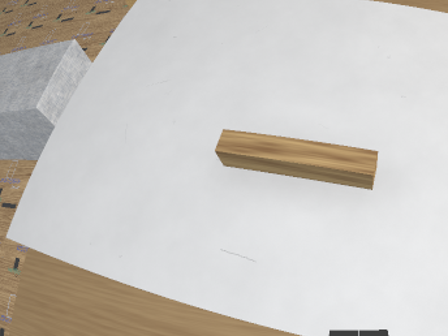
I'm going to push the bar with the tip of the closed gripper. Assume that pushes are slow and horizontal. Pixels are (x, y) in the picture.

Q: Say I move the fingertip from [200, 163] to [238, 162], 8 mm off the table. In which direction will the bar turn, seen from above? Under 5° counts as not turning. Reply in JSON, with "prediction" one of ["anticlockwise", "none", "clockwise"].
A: {"prediction": "none"}
